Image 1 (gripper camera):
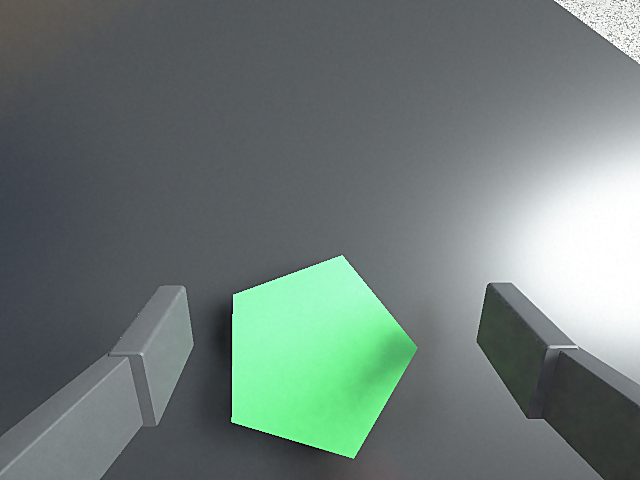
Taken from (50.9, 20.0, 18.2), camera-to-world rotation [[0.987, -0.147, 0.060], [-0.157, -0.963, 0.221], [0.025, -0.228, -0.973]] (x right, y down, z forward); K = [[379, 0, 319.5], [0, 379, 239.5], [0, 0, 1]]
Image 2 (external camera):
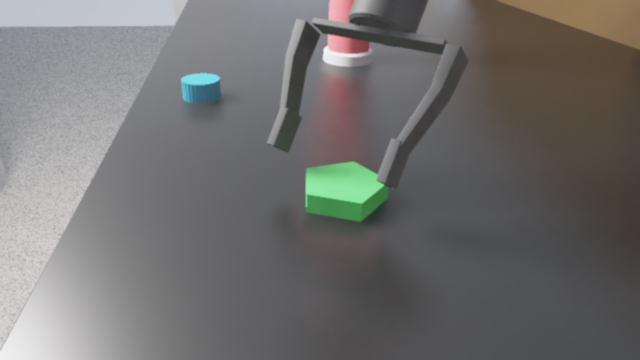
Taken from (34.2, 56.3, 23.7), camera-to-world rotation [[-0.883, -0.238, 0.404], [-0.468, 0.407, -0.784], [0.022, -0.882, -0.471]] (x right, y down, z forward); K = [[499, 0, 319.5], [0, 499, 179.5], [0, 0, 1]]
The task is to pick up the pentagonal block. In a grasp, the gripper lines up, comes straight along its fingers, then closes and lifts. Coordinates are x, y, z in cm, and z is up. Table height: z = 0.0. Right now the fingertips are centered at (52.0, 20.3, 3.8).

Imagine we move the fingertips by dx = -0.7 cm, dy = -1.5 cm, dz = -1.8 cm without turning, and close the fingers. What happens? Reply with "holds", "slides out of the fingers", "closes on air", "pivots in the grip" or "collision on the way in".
slides out of the fingers

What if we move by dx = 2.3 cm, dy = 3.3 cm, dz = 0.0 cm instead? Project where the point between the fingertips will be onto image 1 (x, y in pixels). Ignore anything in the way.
(381, 222)

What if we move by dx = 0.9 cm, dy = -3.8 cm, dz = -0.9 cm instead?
(375, 414)

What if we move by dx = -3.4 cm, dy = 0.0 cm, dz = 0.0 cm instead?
(246, 329)

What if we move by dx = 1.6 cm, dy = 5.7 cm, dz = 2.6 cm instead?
(360, 137)

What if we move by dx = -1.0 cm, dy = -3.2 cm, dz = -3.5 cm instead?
(320, 393)

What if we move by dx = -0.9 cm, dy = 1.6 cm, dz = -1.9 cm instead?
(308, 282)

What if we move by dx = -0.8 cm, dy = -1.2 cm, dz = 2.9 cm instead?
(322, 357)
